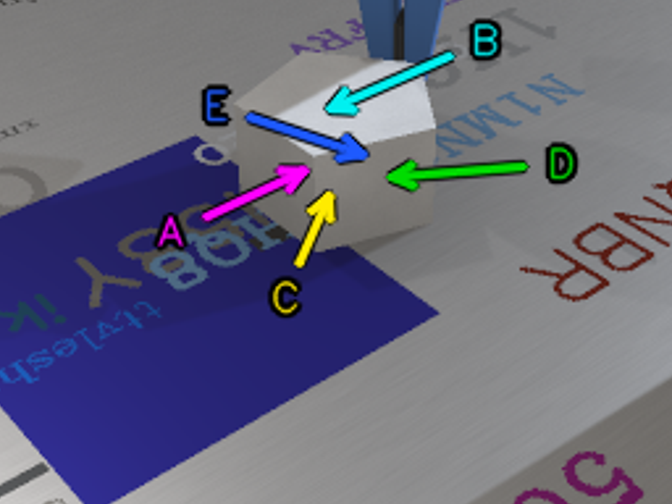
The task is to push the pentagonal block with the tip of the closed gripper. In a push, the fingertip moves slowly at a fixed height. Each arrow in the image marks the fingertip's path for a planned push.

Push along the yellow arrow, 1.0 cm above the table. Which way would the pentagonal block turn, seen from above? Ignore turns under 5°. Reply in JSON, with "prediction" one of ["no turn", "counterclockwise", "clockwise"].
{"prediction": "no turn"}
